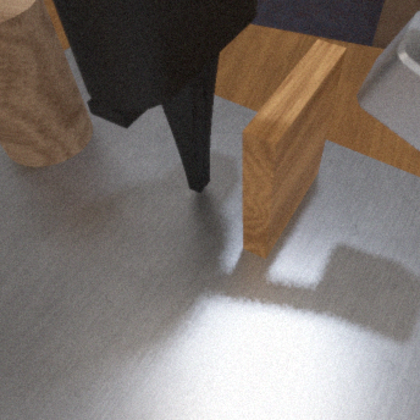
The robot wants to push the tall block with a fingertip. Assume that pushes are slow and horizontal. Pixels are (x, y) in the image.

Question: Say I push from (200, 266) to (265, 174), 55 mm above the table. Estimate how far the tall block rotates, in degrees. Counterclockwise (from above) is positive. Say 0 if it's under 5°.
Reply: 0
